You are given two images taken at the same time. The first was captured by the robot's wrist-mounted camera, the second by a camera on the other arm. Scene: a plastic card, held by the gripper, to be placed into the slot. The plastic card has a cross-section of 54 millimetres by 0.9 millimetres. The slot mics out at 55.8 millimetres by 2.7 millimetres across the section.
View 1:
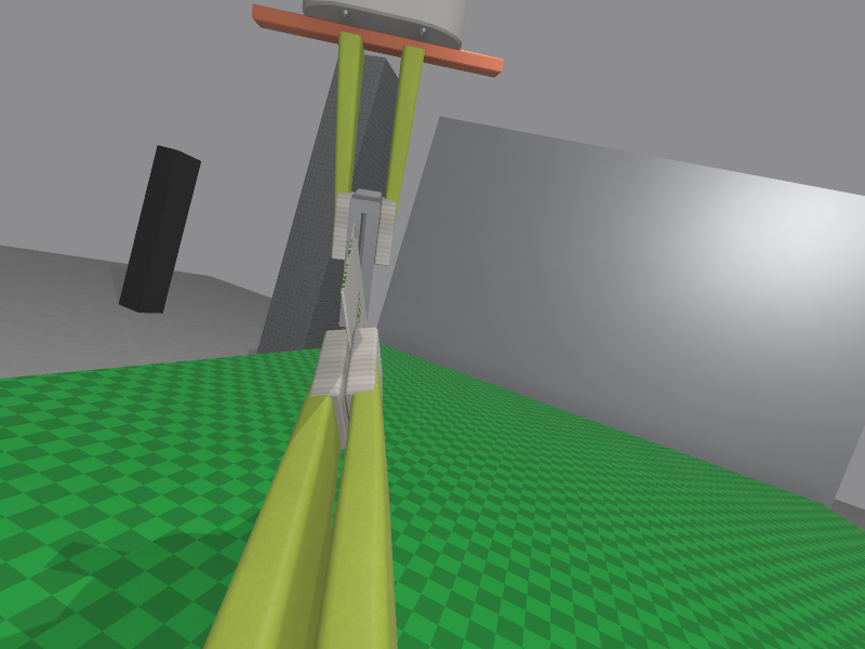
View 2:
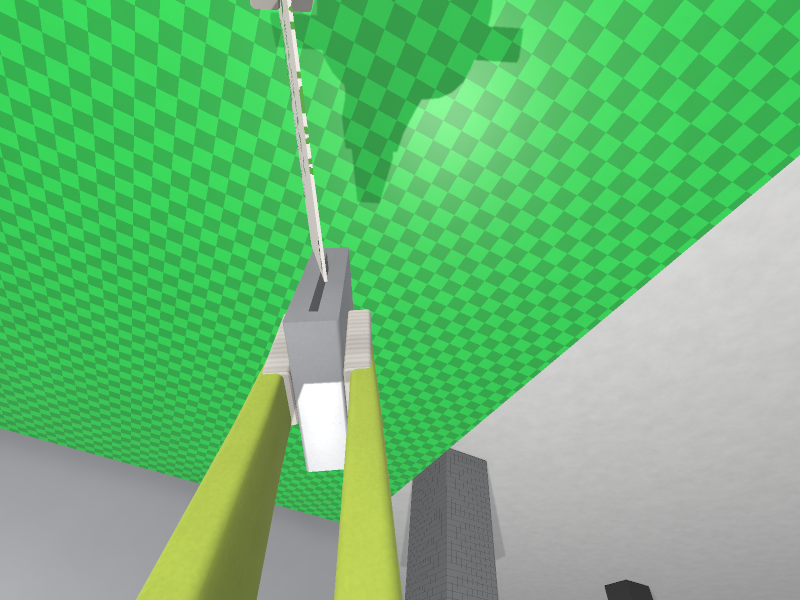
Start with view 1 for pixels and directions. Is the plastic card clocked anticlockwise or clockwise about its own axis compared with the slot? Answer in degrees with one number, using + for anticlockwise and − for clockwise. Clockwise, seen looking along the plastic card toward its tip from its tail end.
12
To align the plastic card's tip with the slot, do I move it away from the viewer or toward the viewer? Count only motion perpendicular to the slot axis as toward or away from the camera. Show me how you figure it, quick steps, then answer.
View 1: tip at (360, 275), slot at (358, 267)
View 2: tip at (318, 260), slot at (323, 276)
Let g be the gap along the axis, d the offset away from view 1's camera, and s the offset to the right in view 1
s ≈ 1.9 mm
In view 1 it looks 3.7 mm out along the axis: 0.27 g + 0.96 d - 0.02 s = 3.7
In view 2 it looks 5.5 mm out along the axis: 0.94 g + 0.34 d + 0.09 s = 5.5
Solving: g = 4.7 mm, d = 2.6 mm
Answer: Toward
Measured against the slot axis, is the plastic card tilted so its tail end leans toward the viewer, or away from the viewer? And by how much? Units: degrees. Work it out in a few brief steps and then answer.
If it were straight, the plastic card would be seen about 16° from end-on
It's seen about 21° from end-on
Its tail end leans 21 - 16 = 5° away from the viewer, so its tip points toward the viewer
Answer: Away, 5°
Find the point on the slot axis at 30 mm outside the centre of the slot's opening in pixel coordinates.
(354, 285)
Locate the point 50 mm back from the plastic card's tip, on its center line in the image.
(357, 319)
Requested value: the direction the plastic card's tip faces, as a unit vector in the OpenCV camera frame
[-0.12, -0.46, 0.88]
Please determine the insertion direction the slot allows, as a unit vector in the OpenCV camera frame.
[-0.10, -0.39, 0.92]
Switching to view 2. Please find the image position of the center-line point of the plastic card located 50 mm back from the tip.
(296, 100)
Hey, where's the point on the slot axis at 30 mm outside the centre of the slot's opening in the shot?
(313, 186)
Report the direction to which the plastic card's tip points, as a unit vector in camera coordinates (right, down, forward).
[0.06, 0.93, 0.35]
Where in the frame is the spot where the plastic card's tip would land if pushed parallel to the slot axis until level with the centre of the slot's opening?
(319, 273)
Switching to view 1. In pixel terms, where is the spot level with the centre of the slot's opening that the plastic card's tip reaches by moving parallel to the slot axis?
(361, 273)
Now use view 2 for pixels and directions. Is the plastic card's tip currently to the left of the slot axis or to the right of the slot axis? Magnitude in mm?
Left, 1.2 mm
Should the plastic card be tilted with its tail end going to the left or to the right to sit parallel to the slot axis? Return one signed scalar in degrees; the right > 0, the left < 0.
1
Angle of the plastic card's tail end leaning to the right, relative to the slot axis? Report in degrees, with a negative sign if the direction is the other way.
-1
